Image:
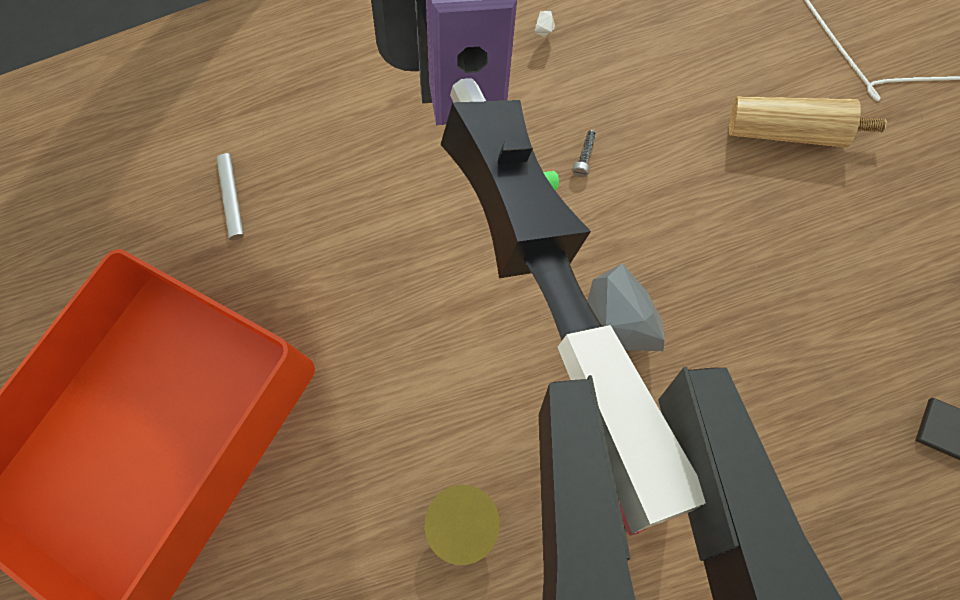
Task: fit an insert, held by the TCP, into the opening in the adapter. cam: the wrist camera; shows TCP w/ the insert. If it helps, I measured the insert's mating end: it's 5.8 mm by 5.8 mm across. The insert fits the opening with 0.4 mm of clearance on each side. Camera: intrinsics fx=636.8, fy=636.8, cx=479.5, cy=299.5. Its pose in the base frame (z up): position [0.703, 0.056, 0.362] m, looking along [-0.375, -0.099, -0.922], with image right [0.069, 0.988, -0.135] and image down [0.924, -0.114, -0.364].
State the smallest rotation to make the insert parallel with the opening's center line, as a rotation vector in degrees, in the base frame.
[1, -2, -11]

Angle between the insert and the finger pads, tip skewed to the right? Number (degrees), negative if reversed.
-14

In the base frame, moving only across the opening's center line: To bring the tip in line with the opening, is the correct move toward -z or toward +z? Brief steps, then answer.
Move to the right ≈ 3.2 mm, along [-0.10, 0.99, -0.01]
Move further from the camera ≈ 3.8 mm, along [0.11, 0.00, -0.99]
z: 3.2 × -0.01 + 3.8 × -0.99 = -3.8 mm
Answer: -z

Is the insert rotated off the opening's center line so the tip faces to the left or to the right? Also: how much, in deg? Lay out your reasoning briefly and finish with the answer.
Tip at (463, 89)
50 mm back along its center line: (558, 284)
If it were straight, that would be at (505, 294)
The difference has a component of 54.8 px to the right
At about 5.8 px/mm, that's 54.8 / 5.8 = 9.4 mm
Its tail end leans asin(9.4 / 50) = 11° that way, so its tip points to the left
Answer: left, 11 degrees

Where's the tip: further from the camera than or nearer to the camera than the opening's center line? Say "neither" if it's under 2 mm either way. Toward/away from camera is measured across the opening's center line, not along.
nearer

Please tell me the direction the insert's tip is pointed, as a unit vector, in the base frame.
[-0.96, -0.29, -0.06]

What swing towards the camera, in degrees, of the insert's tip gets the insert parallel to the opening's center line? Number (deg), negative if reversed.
-2

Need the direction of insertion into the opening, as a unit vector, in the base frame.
[-0.99, -0.10, -0.11]
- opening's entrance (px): (472, 60)
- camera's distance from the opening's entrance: 15.2 cm
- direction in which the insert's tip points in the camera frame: [-0.34, -0.83, 0.45]
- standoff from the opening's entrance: 12.4 mm
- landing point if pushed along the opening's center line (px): (455, 49)
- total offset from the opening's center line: 5.0 mm
